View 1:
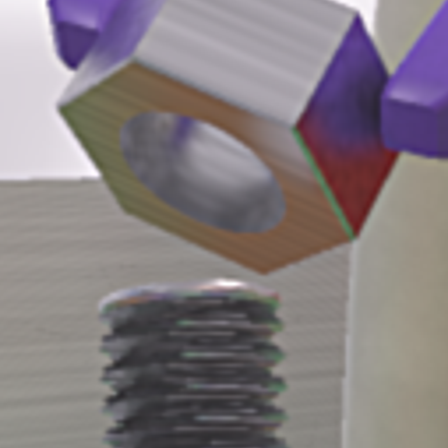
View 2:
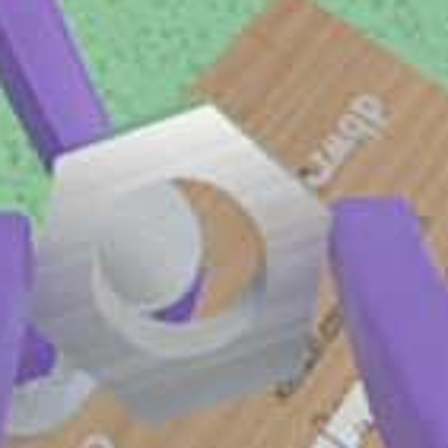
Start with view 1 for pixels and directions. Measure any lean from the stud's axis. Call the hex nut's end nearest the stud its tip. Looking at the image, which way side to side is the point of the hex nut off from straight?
Left
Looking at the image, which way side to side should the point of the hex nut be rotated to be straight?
Right
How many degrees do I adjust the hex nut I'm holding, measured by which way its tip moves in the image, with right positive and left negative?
28°
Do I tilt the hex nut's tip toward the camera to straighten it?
No.
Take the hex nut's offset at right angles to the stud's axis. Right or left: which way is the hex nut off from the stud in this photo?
It's off to the right.
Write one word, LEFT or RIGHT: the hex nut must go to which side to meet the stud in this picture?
LEFT
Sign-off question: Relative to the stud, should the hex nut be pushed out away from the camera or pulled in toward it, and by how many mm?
In toward the camera, 3.5 mm
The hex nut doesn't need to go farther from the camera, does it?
No, it doesn't.
